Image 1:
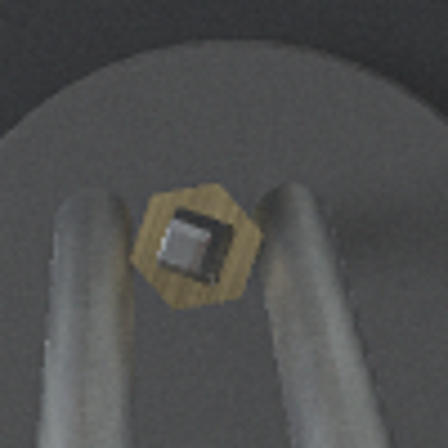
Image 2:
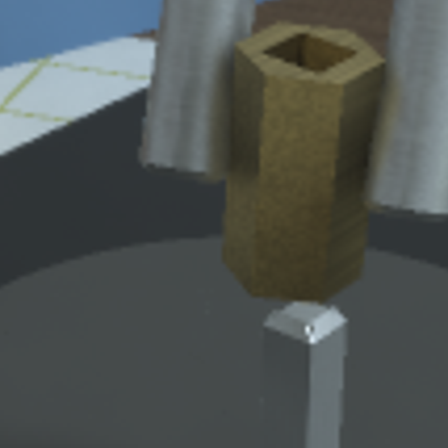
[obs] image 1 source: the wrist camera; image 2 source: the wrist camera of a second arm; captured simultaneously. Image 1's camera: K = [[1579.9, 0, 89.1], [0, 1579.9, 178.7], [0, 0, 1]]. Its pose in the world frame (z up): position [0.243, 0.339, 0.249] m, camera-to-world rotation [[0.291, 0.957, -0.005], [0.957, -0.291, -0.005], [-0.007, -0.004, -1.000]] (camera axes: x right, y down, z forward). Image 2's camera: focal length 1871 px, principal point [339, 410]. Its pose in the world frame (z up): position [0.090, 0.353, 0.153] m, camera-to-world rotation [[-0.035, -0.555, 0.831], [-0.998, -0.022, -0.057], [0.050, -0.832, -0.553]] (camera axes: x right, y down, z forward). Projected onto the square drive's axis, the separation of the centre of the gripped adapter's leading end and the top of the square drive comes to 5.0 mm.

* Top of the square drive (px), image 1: [179, 249]
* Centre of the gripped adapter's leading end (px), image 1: [192, 239]
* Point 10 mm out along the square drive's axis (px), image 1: [183, 252]
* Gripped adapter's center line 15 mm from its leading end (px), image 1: [194, 243]
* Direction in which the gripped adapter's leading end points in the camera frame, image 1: [0.05, 0.01, 1.00]
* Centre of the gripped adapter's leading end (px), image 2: [291, 271]
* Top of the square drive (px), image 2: [305, 310]
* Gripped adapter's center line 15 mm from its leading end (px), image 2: [303, 135]
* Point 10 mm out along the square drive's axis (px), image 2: [309, 222]
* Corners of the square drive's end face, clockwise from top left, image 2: [269, 311], [300, 292], [341, 309], [310, 329]
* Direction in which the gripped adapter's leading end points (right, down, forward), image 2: [-0.09, 0.82, 0.56]
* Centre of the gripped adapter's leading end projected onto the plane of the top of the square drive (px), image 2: [289, 314]
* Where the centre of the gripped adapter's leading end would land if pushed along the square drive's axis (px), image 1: [189, 238]

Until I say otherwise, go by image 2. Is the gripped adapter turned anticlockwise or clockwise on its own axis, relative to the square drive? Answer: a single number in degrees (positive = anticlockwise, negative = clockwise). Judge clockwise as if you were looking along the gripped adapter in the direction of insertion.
+2

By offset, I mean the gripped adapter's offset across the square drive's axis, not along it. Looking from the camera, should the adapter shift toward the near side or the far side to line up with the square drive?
Far side

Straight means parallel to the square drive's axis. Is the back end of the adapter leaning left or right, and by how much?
Right, 2°

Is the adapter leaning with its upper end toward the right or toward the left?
Its upper end is leaning toward the right.
